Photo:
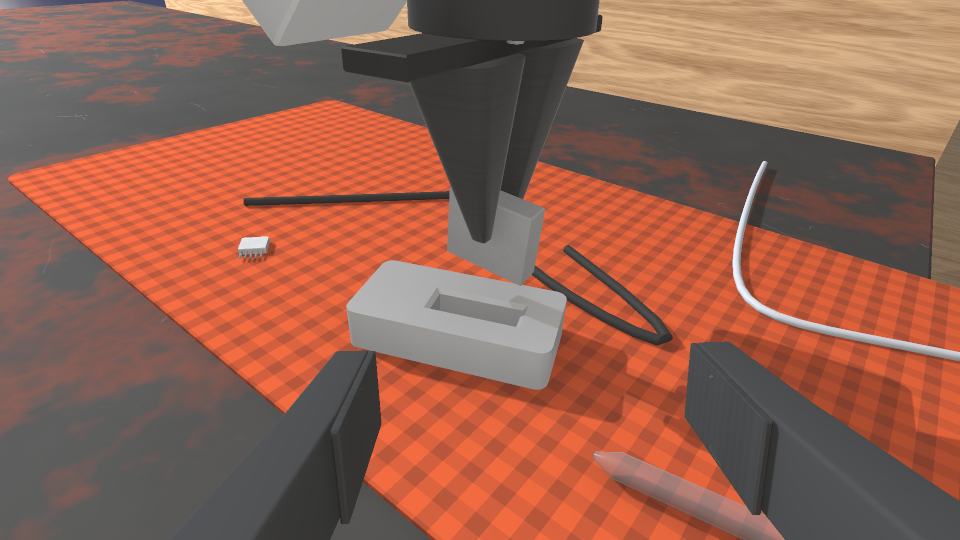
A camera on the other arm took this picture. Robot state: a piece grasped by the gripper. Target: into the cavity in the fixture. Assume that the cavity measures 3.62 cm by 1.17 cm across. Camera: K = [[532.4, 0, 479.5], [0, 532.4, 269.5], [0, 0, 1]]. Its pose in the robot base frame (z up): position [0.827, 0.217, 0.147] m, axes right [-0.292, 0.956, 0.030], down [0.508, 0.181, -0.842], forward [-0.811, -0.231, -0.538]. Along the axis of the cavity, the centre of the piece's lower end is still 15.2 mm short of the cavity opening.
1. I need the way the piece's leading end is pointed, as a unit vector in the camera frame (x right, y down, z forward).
[-0.08, 0.77, 0.64]

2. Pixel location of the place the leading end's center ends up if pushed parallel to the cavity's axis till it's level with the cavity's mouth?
[488, 293]

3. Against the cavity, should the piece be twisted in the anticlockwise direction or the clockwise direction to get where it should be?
anticlockwise

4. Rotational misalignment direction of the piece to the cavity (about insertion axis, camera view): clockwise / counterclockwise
clockwise

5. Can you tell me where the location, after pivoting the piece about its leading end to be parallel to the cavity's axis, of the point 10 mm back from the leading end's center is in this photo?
[490, 241]

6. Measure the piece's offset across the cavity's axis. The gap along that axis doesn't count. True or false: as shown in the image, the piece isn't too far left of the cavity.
True

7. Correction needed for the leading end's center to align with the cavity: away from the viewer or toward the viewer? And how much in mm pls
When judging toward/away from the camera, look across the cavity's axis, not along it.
9.5 mm toward

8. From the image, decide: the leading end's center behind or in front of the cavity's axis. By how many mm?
9.5 mm behind

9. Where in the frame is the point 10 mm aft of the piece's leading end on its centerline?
[491, 243]

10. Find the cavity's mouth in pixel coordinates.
[476, 306]

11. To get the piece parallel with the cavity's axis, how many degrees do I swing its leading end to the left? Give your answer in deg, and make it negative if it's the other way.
-3

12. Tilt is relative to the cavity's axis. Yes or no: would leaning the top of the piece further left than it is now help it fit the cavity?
yes

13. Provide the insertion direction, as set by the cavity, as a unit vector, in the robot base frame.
[0.00, 0.00, -1.00]

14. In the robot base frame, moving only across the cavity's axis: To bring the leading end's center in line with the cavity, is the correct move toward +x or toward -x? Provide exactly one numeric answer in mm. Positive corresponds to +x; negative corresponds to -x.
10.4

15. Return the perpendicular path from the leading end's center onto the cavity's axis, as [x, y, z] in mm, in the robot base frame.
[10.4, -1.9, 0.0]

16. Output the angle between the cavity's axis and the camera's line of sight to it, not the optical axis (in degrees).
54

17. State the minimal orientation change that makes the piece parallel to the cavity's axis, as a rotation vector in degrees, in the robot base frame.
[5, -6, 0]

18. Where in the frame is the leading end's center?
[489, 262]

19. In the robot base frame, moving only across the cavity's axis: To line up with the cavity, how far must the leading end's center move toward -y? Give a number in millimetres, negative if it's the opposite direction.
1.9

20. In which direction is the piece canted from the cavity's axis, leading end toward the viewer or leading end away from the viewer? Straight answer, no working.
away

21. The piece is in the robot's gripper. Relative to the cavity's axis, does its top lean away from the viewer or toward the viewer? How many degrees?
7 degrees toward
